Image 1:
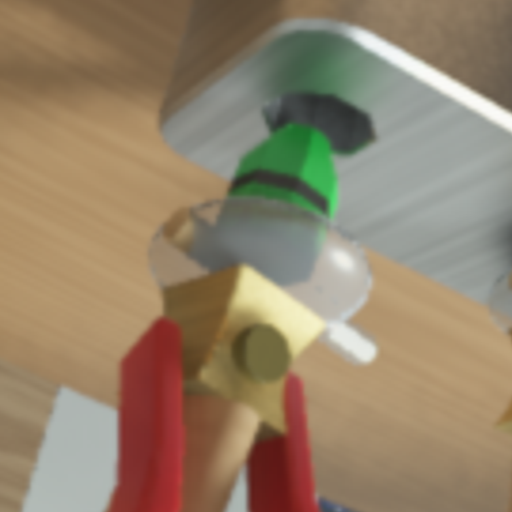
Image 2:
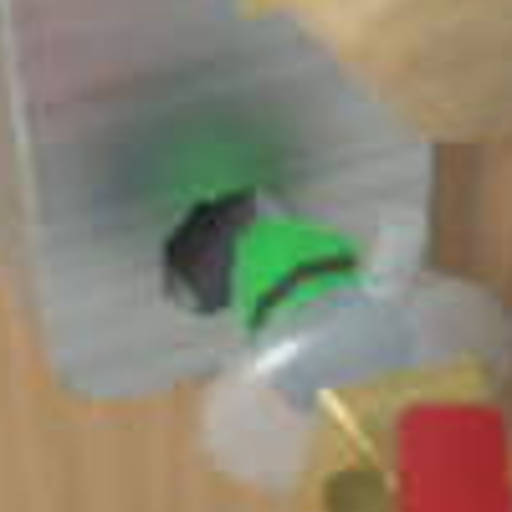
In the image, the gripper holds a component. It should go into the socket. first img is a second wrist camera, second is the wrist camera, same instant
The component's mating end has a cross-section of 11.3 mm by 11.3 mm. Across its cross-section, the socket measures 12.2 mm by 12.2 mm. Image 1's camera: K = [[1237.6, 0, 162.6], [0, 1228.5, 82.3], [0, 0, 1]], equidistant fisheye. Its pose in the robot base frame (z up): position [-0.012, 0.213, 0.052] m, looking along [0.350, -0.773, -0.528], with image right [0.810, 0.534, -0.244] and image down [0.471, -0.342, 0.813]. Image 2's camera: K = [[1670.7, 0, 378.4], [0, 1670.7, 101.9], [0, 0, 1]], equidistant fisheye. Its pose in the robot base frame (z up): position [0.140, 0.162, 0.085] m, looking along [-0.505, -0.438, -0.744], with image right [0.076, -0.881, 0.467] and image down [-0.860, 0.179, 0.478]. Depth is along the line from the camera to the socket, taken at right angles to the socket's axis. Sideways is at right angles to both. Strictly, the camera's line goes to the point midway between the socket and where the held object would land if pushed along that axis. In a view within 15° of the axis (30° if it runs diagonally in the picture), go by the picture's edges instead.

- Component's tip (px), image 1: [303, 140]
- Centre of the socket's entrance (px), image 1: [319, 124]
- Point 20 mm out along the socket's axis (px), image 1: [285, 279]
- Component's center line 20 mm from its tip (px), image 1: [251, 283]
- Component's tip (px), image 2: [267, 242]
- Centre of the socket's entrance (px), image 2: [228, 253]
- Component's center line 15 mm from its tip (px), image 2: [342, 357]
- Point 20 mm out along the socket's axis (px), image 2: [329, 390]
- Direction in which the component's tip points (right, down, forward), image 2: [-0.46, -0.58, 0.67]
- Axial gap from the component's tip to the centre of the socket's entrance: 0.0005 m
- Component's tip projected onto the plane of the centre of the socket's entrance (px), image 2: [264, 239]
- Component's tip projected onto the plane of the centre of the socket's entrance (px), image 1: [304, 136]

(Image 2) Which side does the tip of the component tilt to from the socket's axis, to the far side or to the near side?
Near side

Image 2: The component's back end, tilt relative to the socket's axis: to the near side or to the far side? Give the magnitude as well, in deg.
Far side, 6 degrees

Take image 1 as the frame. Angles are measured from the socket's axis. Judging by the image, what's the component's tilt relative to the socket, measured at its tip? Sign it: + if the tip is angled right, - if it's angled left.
6°

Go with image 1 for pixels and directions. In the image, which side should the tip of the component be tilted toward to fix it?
Left
